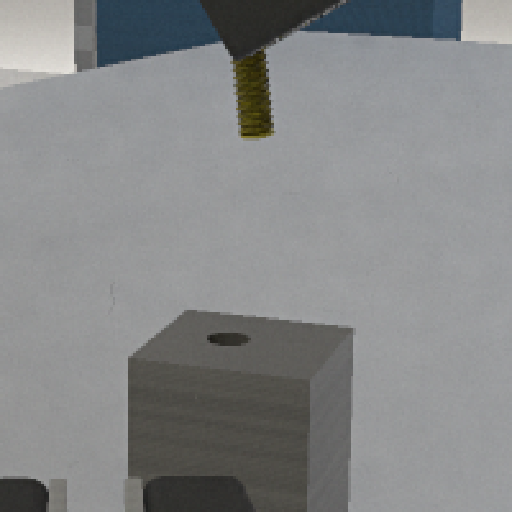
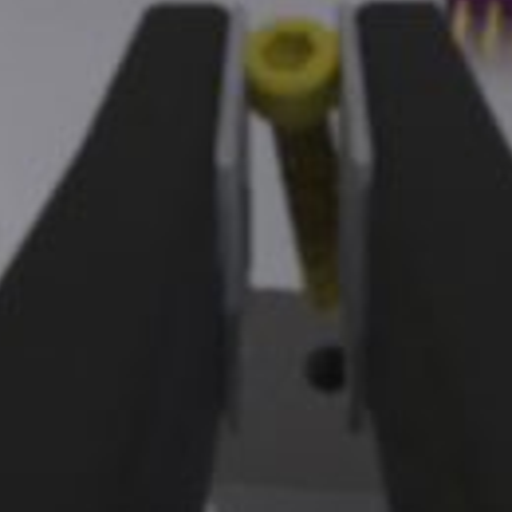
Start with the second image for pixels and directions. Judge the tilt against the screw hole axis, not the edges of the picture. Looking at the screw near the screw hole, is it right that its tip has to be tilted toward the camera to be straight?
No

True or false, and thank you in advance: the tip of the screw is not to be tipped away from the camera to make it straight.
False

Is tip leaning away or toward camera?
toward

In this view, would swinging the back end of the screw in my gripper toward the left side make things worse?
Yes

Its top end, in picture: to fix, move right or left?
right

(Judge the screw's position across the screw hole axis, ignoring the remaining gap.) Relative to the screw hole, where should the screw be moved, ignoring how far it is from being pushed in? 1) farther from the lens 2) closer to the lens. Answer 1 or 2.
1

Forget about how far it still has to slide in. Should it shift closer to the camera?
No
